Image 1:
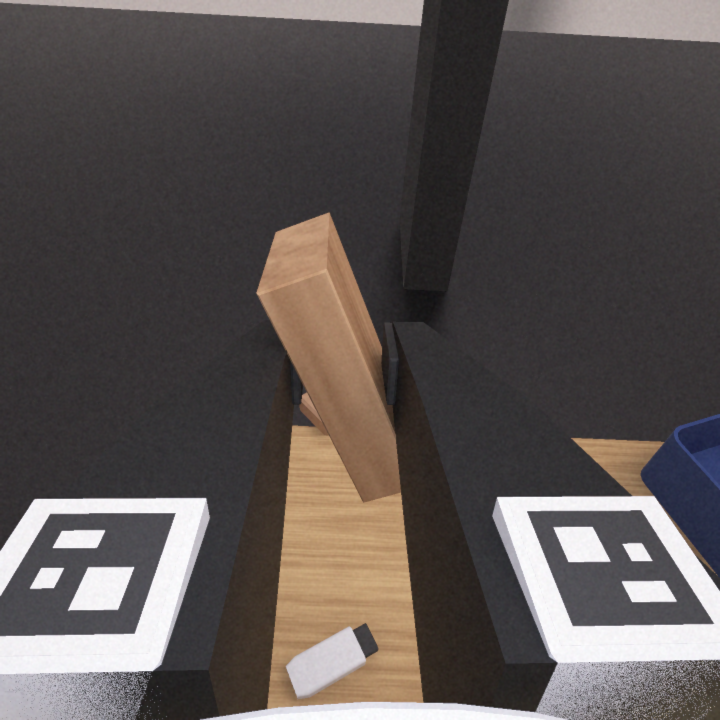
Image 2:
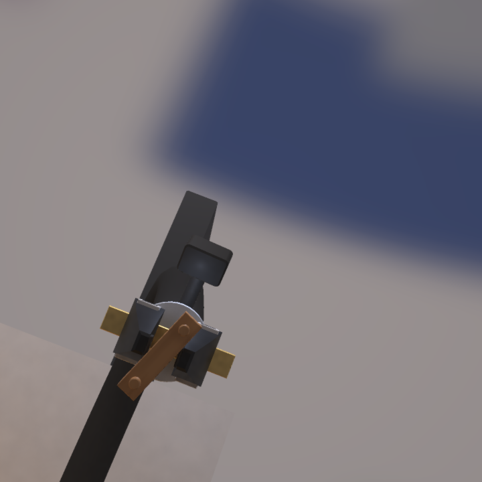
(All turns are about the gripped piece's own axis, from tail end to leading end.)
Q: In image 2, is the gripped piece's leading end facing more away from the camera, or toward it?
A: Toward

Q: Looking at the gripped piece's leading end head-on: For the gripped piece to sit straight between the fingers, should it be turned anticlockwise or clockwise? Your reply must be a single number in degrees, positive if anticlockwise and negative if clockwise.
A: 21.4

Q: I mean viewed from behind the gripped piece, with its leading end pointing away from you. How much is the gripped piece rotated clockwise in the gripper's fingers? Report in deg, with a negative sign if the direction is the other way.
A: -21.4
